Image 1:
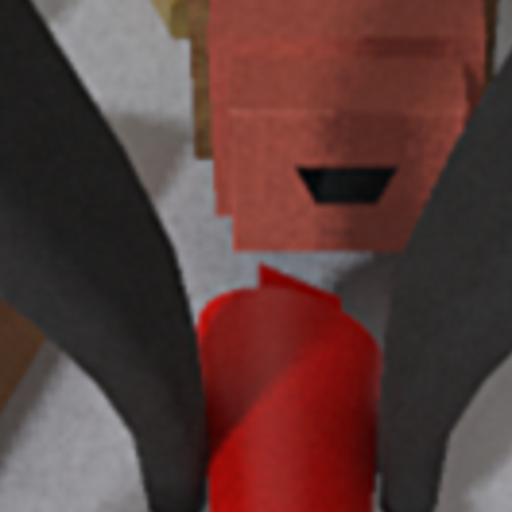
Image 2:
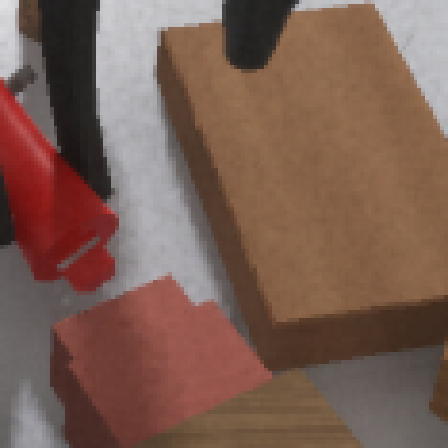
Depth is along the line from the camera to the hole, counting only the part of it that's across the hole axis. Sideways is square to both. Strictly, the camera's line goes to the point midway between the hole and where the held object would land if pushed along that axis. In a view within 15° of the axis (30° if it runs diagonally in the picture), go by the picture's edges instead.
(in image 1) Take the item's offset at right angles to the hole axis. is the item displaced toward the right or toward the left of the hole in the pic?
toward the left

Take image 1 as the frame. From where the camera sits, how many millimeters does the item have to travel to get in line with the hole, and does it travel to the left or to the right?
5.0 mm, to the right

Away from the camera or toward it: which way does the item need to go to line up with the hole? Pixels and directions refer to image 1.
toward

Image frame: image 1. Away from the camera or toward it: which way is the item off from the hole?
away

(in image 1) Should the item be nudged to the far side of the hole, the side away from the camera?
No

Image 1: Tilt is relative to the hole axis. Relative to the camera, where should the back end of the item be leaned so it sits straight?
Away from the camera

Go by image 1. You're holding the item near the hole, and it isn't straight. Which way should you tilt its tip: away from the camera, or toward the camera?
toward

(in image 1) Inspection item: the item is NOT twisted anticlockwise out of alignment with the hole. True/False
True
